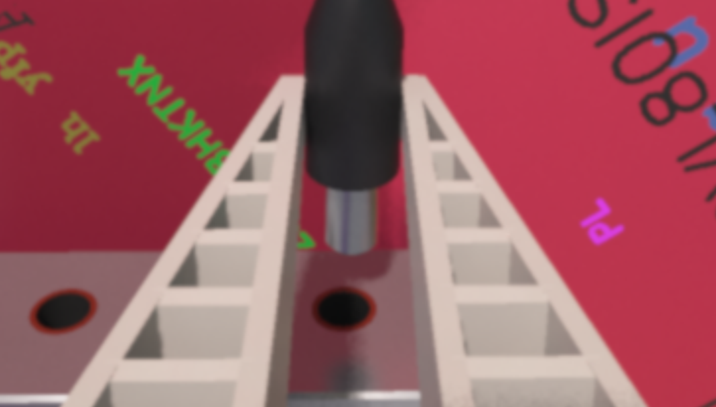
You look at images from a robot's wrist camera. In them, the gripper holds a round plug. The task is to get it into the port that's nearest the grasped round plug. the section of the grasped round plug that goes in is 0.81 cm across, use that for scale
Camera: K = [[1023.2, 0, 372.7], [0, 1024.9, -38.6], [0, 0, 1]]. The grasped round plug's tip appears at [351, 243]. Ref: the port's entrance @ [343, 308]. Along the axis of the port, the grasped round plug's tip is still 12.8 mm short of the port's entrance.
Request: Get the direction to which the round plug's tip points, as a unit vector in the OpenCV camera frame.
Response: [-0.02, 0.93, 0.36]
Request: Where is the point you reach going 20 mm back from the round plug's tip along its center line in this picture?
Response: [353, 129]
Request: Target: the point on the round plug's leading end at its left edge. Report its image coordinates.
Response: [333, 243]
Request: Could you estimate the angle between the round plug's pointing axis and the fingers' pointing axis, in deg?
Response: 89.9
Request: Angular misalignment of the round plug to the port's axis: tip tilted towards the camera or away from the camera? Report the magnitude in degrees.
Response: 1.1 degrees towards
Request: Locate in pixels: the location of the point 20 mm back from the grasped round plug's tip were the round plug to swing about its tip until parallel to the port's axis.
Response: [351, 130]
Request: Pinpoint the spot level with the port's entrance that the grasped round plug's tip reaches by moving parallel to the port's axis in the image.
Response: [351, 310]
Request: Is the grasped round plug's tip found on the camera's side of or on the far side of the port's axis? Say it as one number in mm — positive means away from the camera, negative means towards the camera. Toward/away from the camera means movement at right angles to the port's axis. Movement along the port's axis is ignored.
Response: -0.4
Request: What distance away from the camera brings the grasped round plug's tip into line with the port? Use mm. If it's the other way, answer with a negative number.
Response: 0.4
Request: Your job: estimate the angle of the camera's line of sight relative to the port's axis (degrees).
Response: 49.0
